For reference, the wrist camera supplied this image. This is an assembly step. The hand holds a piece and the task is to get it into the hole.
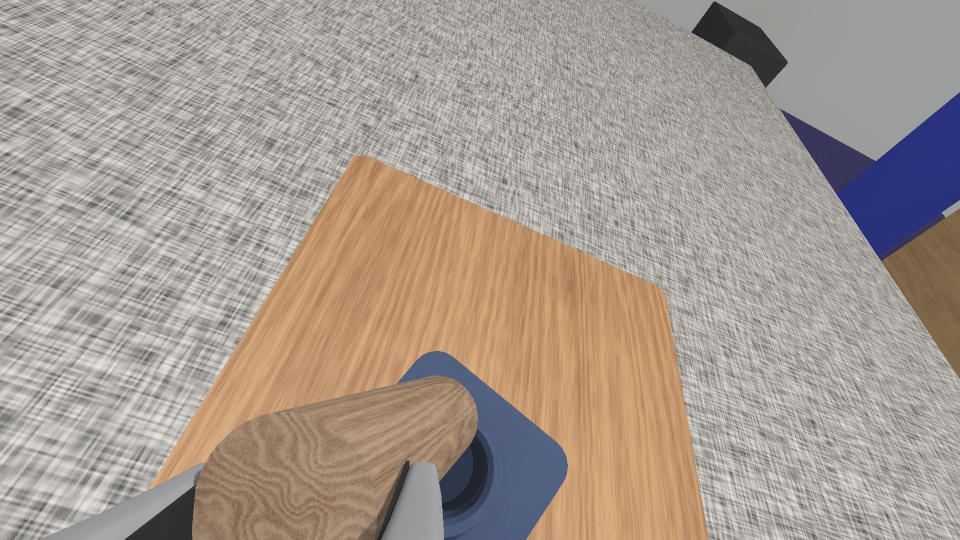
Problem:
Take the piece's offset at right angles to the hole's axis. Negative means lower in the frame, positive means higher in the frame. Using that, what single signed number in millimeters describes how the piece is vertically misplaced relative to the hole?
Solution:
+18 mm
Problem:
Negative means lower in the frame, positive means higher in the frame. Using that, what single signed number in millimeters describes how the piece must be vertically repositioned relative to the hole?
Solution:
-18 mm
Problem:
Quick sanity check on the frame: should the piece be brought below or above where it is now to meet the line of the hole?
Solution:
Below
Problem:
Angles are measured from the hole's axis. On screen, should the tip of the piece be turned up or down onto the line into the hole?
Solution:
down
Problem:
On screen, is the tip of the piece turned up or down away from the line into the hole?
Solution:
up
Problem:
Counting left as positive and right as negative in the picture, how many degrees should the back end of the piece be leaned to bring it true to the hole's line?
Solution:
-15°
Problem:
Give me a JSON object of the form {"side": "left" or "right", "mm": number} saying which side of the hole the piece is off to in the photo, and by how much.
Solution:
{"side": "left", "mm": 3}
